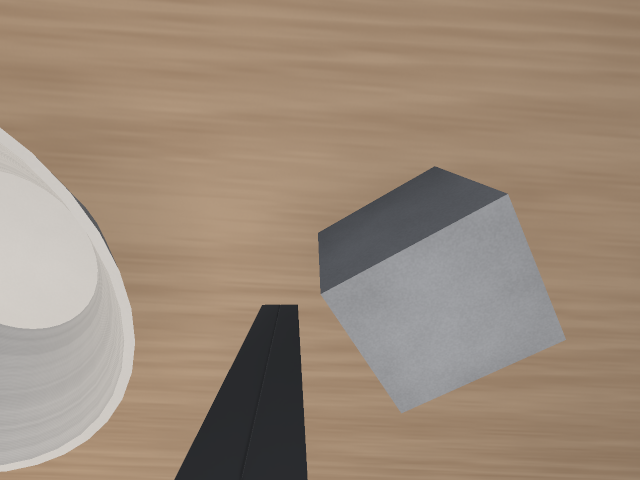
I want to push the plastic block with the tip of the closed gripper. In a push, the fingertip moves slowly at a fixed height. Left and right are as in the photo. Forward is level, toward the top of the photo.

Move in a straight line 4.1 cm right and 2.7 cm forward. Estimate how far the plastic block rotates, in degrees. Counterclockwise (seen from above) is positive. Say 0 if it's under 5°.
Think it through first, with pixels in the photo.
The push goes from (280, 312) to (401, 241).
In the photo, it goes mostly right.
The center of mass is at (419, 276). Projected to the push's height, it's at (427, 288).
The push's line passes above the center of mass.
Pushing right, above the center of mass, turns it clockwise.
Answer: -39
